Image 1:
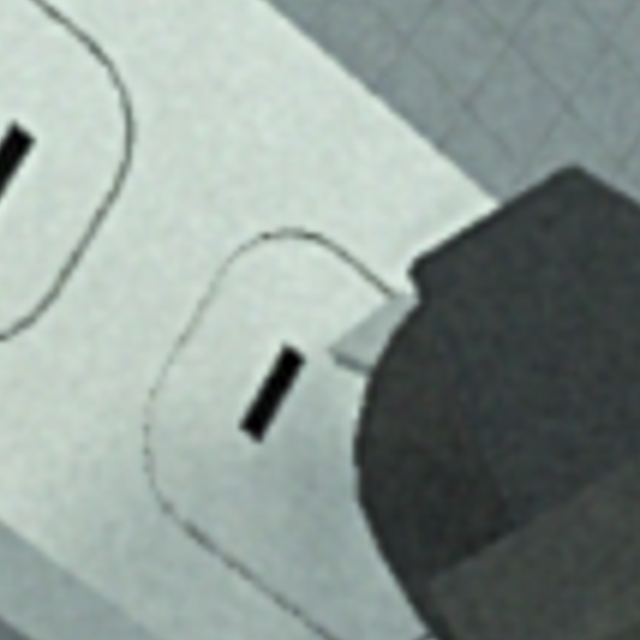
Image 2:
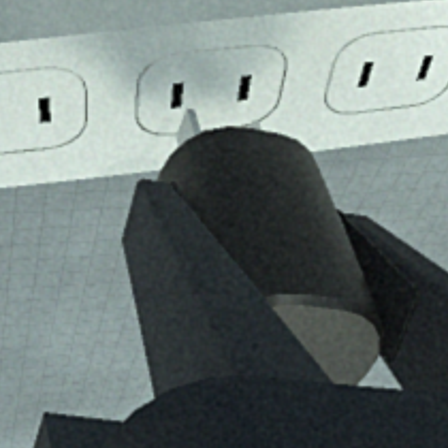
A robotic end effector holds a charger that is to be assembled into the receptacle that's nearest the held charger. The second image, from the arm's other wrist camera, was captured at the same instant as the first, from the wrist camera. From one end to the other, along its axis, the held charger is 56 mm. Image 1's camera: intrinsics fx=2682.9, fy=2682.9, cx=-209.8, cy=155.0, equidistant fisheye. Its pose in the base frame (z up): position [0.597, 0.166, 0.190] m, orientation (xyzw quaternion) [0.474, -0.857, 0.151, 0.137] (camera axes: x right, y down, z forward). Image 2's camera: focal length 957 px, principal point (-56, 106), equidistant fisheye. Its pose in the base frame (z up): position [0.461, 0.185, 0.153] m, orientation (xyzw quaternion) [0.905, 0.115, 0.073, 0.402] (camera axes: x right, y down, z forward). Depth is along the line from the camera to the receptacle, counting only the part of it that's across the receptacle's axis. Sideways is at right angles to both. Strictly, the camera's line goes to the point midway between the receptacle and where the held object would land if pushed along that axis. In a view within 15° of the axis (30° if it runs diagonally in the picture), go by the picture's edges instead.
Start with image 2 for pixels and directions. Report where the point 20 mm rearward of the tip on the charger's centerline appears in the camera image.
(239, 198)
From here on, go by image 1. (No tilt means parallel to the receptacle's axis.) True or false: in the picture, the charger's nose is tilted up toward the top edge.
True
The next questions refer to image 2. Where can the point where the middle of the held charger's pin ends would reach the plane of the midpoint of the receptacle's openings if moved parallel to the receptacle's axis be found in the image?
(210, 103)
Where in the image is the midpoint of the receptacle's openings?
(211, 92)
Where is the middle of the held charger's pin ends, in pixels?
(217, 128)
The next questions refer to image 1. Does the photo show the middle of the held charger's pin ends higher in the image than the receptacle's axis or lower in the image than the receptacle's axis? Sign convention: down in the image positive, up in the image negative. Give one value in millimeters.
-2
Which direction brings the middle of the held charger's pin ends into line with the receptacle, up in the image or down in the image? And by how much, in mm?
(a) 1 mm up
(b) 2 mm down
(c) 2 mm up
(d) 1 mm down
b
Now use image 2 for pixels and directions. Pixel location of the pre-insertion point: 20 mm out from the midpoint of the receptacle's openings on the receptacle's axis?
(236, 179)
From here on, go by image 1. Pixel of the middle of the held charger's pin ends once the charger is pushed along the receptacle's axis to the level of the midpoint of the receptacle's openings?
(359, 408)
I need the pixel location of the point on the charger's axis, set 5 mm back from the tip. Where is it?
(449, 418)
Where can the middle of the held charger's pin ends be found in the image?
(411, 403)
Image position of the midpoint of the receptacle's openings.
(339, 446)
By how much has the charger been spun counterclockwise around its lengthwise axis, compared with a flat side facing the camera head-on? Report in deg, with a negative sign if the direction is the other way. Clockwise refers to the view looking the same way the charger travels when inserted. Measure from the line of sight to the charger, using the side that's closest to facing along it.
-34
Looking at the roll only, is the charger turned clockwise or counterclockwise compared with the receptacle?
Clockwise
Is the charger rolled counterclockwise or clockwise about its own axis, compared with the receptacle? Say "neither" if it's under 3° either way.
Clockwise
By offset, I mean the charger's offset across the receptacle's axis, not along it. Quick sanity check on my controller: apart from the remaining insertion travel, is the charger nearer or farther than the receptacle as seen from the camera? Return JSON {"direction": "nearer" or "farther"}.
{"direction": "farther"}
